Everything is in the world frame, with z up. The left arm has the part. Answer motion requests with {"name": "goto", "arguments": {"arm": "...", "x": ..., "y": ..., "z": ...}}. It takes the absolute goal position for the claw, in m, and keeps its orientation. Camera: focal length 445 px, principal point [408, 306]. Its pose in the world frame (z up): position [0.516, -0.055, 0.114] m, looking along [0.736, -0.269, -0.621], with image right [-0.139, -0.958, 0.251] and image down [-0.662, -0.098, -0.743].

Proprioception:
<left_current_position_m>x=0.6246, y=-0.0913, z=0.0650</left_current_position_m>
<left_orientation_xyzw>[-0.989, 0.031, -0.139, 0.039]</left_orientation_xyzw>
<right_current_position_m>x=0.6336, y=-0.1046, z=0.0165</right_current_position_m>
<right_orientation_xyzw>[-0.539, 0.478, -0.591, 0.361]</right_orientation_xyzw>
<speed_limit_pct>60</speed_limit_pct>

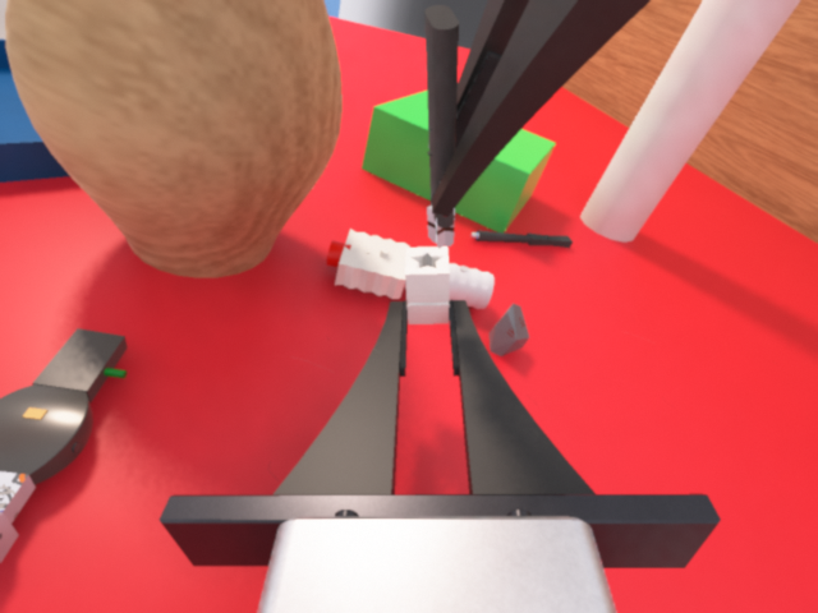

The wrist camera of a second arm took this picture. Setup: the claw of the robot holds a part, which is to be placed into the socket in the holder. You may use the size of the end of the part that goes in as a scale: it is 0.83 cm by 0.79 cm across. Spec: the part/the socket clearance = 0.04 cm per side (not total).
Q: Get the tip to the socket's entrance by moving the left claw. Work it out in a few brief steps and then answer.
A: Now at x=0.6246, y=-0.0913, z=0.0650
Move by x=0.0058, y=0.0008, z=-0.0112
x: 0.6246 + 0.0058 = 0.6304
y: -0.0913 + 0.0008 = -0.0905
z: 0.0650 - 0.0112 = 0.0538
Answer: {"name": "goto", "arguments": {"arm": "left", "x": 0.6304, "y": -0.0905, "z": 0.0538}}
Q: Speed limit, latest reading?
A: 60%
